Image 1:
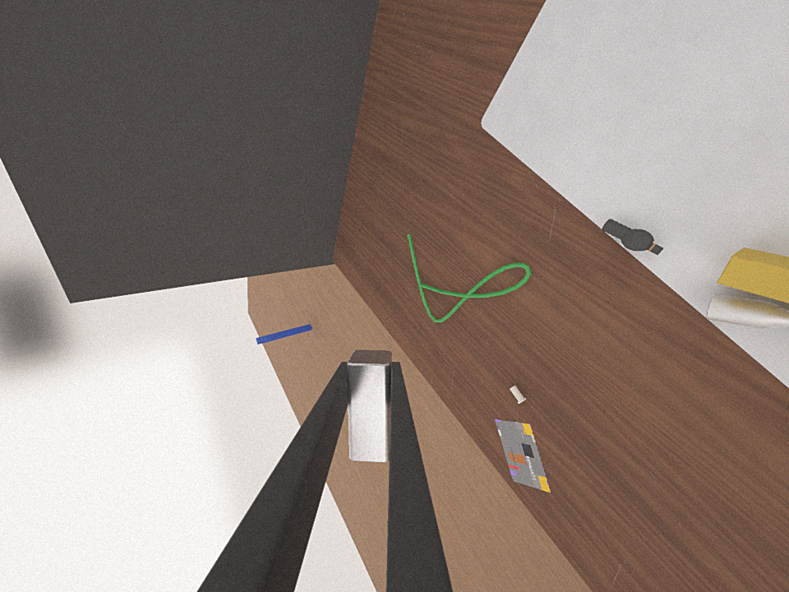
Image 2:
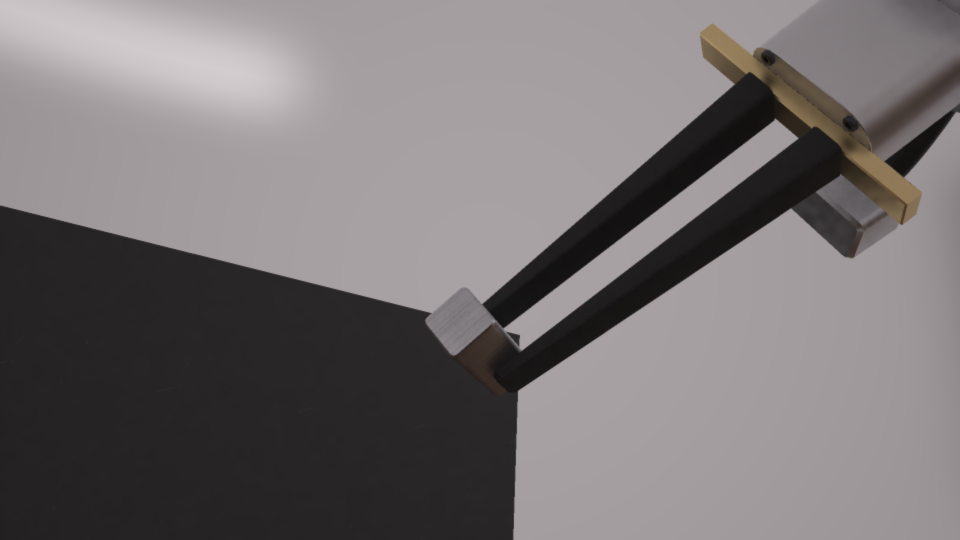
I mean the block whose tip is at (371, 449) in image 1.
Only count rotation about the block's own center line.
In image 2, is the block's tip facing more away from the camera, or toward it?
Toward
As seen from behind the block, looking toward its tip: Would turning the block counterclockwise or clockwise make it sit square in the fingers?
Counterclockwise
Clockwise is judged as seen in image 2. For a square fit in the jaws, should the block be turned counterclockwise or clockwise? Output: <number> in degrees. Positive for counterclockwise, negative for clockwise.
-4
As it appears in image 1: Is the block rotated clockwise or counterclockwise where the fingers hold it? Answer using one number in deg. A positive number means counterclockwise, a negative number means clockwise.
-4
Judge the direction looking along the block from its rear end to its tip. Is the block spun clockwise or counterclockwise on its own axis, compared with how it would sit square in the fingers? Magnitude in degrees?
Clockwise, 4 deg
